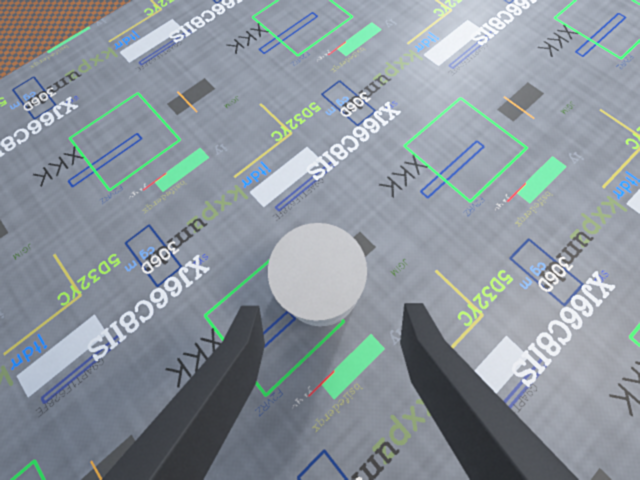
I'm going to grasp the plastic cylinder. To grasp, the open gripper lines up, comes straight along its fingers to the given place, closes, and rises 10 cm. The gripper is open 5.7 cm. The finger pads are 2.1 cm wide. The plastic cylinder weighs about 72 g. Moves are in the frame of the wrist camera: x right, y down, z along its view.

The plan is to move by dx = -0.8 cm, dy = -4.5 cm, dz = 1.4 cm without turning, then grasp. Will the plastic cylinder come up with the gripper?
No.
